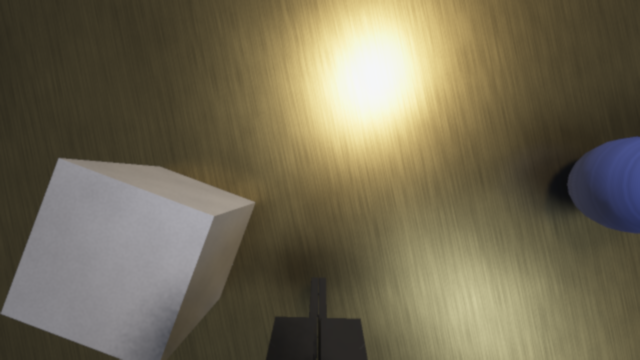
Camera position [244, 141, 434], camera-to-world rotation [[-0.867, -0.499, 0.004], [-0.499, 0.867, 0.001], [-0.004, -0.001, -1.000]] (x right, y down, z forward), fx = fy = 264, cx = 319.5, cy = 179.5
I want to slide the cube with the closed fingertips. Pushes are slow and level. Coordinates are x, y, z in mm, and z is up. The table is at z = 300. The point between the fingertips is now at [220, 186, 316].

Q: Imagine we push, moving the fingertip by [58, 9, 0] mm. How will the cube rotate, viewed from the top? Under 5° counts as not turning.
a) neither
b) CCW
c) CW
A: a

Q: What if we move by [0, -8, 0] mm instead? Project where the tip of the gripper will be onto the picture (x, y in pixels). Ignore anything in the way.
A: [327, 281]

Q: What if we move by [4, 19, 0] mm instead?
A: [289, 328]
